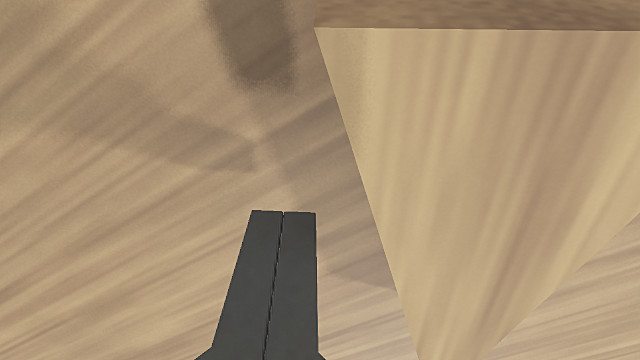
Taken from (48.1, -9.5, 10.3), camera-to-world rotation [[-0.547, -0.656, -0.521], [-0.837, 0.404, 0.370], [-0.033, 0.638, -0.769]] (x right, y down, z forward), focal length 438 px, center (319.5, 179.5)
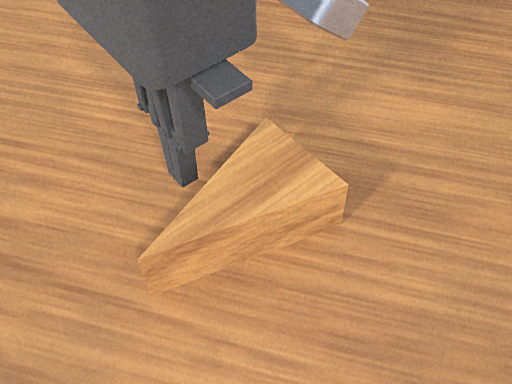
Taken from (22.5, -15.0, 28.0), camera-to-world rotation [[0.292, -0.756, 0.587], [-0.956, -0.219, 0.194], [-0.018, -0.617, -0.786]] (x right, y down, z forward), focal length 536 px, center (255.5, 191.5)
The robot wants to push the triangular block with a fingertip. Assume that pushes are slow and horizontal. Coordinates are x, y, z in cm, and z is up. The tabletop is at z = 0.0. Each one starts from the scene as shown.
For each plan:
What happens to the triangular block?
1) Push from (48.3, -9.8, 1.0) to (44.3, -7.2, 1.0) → It slides, and turns counterclockwise by about 15° (seen from above).
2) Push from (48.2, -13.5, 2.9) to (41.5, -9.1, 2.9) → It slides along with almost no turn.
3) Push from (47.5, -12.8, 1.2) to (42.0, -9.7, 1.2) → It slides along with almost no turn.
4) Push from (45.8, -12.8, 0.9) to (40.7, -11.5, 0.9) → It slides, and turns clockwise by about 15° (seen from above).
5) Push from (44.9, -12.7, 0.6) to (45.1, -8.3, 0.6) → It slides, and turns counterclockwise by about 15° (seen from above).
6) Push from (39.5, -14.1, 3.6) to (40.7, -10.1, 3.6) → It slides, and turns counterclockwise by about 15° (seen from above).
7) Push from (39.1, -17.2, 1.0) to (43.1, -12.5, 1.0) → It slides, and turns counterclockwise by about 25° (seen from above).
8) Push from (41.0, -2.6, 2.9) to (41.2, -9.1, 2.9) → It slides along with almost no turn.
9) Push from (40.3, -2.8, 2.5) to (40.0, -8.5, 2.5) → It slides, and turns counterclockwise by about 25° (seen from above).
